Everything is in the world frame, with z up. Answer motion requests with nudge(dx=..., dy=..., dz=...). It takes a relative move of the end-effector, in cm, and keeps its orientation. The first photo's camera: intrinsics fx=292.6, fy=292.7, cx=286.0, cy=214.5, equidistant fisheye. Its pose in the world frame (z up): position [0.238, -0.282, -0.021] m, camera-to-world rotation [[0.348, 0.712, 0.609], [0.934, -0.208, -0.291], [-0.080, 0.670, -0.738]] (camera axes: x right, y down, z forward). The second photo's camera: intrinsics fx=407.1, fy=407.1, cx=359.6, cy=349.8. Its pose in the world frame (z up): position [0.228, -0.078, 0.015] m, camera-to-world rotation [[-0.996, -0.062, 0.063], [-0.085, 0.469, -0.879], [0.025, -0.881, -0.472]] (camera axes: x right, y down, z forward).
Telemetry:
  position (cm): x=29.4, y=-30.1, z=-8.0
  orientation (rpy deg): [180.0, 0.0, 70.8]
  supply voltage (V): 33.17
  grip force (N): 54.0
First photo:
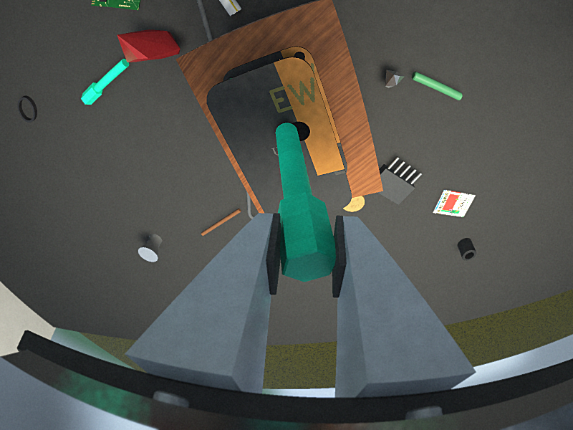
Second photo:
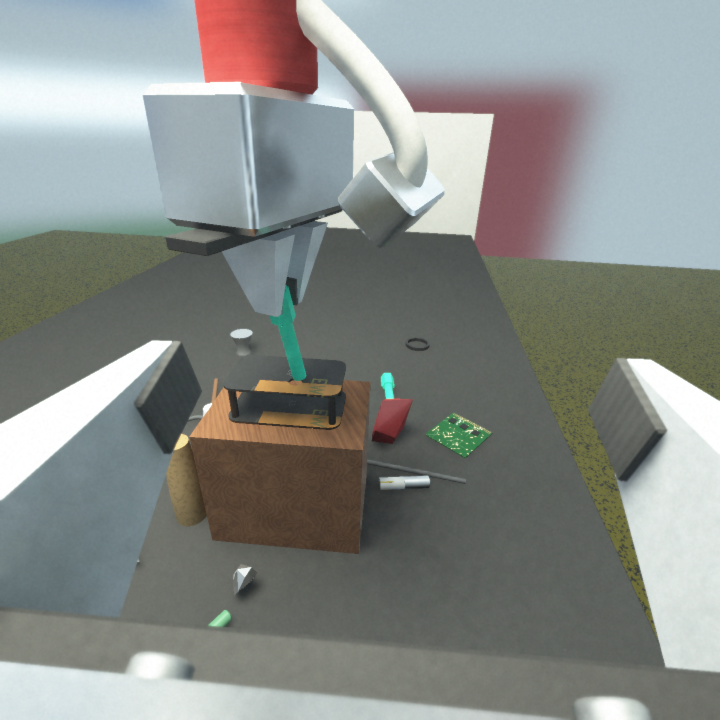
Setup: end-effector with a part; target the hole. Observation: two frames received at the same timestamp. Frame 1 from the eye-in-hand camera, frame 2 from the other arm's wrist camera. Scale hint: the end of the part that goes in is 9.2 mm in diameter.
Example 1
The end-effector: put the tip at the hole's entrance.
nudge(dx=0.2, dy=0.5, dz=-0.1)
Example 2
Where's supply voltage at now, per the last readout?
33.17 V
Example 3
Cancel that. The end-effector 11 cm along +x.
nudge(dx=11.0, dy=0.0, dz=0.0)
